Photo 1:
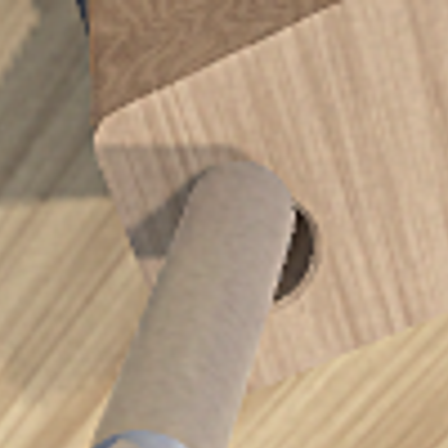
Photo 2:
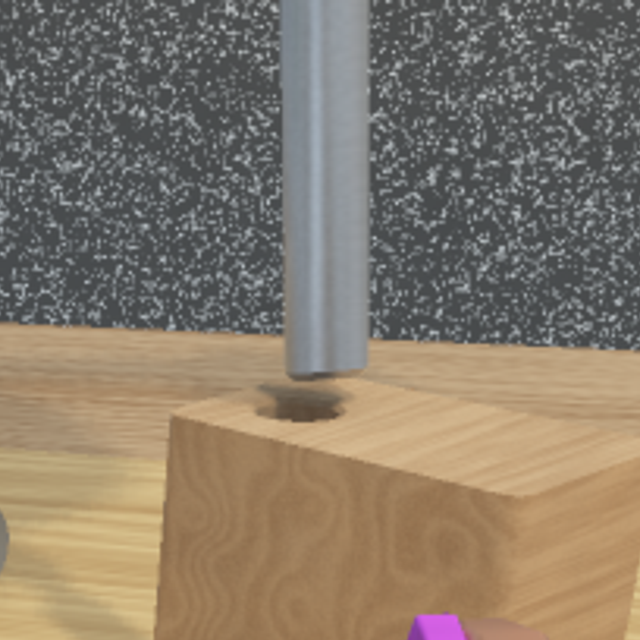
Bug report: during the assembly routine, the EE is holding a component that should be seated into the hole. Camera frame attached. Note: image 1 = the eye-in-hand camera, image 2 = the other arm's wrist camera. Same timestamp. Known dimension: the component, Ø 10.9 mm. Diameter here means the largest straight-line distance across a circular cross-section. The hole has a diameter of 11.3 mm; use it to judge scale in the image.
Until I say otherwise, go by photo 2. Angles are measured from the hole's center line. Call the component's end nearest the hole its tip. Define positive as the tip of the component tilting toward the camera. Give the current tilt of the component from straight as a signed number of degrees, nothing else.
11
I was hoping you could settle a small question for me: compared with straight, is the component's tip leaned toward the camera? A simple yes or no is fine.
Yes
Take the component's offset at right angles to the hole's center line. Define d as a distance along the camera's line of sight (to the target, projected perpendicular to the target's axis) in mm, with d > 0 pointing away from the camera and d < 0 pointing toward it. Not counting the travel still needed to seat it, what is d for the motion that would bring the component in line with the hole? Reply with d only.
-5
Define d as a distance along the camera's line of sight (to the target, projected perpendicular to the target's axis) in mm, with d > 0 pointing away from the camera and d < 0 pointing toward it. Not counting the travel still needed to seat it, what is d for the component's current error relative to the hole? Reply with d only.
5
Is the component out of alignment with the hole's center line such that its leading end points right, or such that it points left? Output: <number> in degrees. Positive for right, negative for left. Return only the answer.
7
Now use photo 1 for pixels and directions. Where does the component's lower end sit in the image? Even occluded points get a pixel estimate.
[241, 214]
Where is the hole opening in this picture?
[259, 256]
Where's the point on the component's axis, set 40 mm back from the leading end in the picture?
[171, 414]
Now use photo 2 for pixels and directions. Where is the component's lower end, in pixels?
[326, 378]
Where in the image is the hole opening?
[297, 409]
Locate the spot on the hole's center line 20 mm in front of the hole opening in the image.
[313, 256]
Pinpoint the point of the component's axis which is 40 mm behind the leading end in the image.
[324, 62]
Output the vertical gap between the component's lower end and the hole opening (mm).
3 mm
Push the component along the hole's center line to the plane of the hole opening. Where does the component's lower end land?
[324, 400]
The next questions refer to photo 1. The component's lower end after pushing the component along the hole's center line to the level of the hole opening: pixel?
[238, 201]
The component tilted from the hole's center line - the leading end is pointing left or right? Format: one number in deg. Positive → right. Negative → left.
12
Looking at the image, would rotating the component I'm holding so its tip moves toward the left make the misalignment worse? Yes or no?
No
